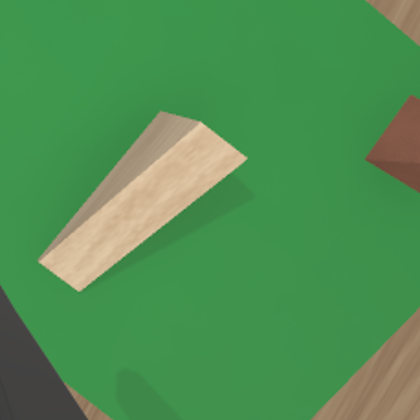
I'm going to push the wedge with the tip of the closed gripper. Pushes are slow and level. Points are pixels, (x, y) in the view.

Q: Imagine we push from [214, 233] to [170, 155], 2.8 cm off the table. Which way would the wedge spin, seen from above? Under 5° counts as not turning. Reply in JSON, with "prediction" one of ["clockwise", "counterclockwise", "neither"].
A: {"prediction": "counterclockwise"}

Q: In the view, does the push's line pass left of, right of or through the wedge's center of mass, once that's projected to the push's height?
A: Right of it

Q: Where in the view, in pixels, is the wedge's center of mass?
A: [147, 187]
